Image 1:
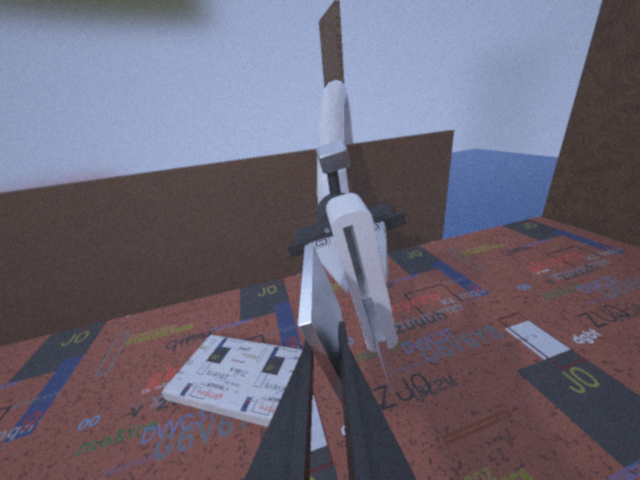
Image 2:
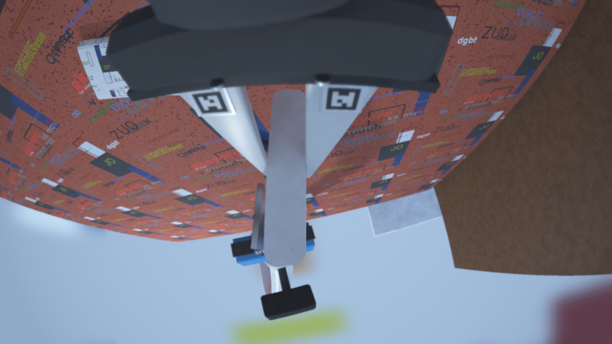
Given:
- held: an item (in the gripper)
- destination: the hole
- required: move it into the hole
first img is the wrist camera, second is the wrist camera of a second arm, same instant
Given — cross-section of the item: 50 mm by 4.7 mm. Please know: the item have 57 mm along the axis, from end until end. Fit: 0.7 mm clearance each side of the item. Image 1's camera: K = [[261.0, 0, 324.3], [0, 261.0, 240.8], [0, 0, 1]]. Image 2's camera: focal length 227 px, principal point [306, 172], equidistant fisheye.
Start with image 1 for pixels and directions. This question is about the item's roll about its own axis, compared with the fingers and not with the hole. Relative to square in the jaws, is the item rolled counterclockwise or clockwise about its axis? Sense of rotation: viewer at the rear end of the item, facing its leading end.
Counterclockwise
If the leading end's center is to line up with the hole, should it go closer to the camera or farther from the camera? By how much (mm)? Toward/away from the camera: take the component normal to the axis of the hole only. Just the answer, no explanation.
Closer, 0.3 mm
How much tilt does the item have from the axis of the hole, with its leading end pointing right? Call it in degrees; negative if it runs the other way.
4
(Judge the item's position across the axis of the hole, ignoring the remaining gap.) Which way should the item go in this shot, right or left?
It should go right.
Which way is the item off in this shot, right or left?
It's off to the left.
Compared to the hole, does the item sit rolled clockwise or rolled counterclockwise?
Counterclockwise
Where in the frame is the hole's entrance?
[357, 263]
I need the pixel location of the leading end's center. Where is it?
[324, 279]
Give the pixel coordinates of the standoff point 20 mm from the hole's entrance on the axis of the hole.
[365, 283]
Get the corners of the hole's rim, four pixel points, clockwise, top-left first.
[342, 227], [352, 224], [370, 293], [361, 295]
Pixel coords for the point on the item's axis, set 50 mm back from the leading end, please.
[326, 352]
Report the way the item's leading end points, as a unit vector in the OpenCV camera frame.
[-0.02, -0.48, 0.88]
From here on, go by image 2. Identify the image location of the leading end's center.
[256, 215]
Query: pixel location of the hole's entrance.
[284, 214]
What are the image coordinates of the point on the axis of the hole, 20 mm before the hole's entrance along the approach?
[287, 217]
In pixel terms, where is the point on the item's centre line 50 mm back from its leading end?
[264, 223]
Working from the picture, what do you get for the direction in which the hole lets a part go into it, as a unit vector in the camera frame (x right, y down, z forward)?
[0.00, -0.33, -0.94]
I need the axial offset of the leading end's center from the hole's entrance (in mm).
7.0 mm
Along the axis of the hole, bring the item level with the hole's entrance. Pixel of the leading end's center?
[254, 213]
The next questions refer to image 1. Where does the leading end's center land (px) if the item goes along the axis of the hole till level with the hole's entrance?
[323, 272]
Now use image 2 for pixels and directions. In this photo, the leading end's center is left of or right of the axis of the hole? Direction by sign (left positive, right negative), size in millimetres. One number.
21.5
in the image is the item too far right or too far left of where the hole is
too far left
